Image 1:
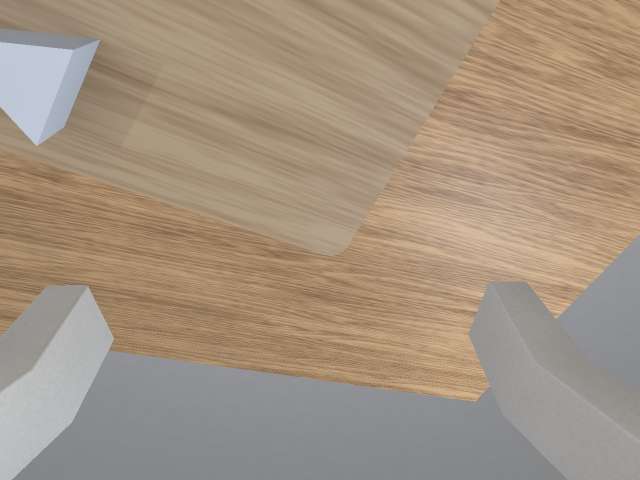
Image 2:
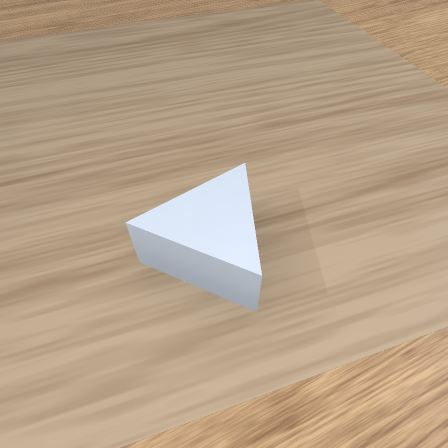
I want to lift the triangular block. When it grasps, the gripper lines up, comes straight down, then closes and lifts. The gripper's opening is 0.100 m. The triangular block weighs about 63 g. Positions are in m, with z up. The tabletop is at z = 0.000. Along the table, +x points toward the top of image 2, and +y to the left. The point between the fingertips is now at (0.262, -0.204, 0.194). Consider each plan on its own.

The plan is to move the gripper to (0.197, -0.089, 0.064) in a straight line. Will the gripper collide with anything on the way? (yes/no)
no

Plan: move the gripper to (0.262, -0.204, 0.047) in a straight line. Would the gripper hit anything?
No

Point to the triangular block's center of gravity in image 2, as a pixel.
(212, 236)

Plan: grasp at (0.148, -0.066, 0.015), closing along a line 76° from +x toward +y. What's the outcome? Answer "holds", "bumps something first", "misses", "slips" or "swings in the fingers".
holds

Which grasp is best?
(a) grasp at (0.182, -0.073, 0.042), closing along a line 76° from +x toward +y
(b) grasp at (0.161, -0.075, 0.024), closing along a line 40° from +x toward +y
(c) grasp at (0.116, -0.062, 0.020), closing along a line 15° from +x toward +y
(b)

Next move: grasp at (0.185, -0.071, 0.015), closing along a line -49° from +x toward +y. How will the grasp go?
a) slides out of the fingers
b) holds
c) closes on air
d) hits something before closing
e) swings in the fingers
b

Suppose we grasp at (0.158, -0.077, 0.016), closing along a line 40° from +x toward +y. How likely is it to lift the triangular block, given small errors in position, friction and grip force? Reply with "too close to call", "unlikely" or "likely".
likely
